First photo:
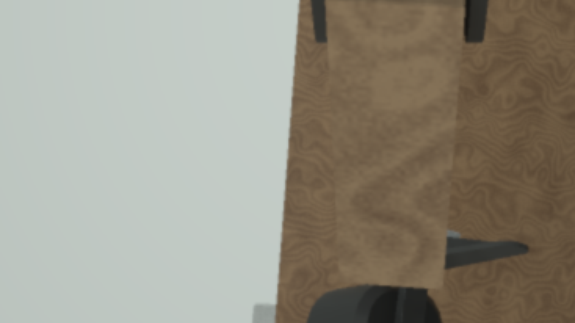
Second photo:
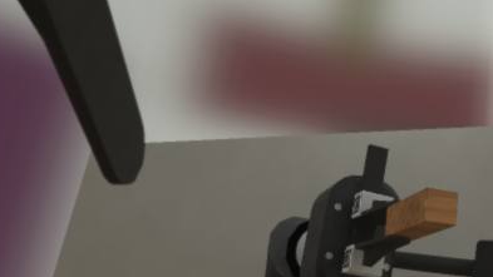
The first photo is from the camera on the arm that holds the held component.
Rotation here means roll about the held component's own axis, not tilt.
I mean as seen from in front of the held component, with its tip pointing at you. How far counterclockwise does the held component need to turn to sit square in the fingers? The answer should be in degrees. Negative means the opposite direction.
-4
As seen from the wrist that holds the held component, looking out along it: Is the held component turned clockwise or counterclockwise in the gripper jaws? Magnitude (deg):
clockwise, 4 degrees
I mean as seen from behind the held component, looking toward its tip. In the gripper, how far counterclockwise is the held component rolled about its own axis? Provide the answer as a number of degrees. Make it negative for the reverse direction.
-4
